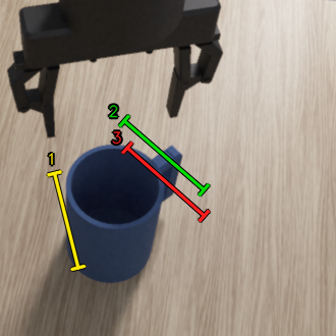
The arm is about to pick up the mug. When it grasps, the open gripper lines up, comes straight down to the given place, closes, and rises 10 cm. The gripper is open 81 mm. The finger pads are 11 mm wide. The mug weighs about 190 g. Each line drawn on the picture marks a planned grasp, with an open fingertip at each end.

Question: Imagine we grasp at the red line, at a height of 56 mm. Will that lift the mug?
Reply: Yes.
